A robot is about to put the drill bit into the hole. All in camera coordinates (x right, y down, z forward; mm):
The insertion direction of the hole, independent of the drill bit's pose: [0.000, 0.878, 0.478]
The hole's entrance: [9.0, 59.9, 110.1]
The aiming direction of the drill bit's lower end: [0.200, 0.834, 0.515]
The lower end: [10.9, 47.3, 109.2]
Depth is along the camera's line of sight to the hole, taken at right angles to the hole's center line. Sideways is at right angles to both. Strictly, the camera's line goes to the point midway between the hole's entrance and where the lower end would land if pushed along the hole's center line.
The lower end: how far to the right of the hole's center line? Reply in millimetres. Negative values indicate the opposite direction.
1.1

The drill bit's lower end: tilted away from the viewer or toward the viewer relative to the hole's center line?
Away

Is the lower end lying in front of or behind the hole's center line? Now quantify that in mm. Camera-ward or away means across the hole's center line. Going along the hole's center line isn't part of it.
Behind, 5.4 mm

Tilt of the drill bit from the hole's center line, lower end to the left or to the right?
Right
